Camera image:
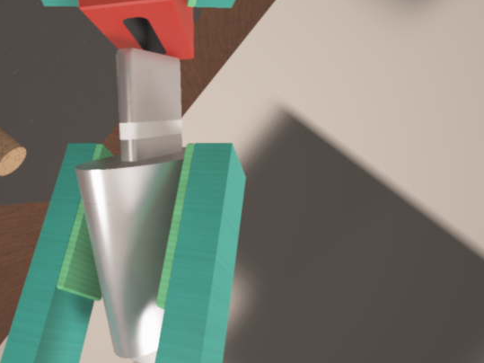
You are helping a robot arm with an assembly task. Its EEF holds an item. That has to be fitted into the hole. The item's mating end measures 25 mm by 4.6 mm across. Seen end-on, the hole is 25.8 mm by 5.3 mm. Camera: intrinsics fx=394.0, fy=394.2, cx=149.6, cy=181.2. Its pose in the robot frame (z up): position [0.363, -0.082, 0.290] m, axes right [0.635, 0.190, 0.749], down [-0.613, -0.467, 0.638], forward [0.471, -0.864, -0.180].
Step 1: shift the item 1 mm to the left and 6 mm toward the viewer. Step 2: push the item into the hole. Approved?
Not yet. Tilt the item's rear end 8.0° toward the viewer, pivoting on its tip. Roll it 19.3° clockwise, as seen from its rear end. Then make that move, and push it straight in.
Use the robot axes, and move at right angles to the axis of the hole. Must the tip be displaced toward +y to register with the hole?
Yes
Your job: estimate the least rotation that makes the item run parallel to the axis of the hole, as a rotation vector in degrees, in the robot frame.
[-5, -3, -6]
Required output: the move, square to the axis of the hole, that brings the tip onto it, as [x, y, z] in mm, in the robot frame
[-3.4, 4.8, 0.6]
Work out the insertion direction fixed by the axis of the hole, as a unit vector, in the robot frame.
[0.59, 0.48, -0.65]
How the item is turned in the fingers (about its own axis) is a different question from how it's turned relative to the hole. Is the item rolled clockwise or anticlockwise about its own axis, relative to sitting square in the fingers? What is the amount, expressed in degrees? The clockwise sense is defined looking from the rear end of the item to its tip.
Anticlockwise, 6.5°
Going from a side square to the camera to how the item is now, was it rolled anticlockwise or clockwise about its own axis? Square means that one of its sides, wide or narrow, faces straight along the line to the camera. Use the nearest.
Anticlockwise
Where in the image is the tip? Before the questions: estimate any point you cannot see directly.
(150, 54)
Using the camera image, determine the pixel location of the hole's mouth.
(147, 38)
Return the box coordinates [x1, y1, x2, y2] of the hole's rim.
[123, 17, 166, 55]
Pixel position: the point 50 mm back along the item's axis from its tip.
(158, 252)
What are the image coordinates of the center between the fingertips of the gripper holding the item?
(156, 159)
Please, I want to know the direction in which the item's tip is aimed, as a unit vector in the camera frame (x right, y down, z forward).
[-0.04, -0.99, -0.16]
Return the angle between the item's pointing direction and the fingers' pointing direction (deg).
33.5°
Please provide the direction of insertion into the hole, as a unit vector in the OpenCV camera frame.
[-0.02, -1.00, -0.02]
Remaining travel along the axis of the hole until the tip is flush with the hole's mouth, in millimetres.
2 mm
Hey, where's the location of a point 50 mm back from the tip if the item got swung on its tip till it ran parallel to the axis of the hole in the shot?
(154, 259)
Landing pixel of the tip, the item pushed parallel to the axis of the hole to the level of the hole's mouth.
(150, 47)
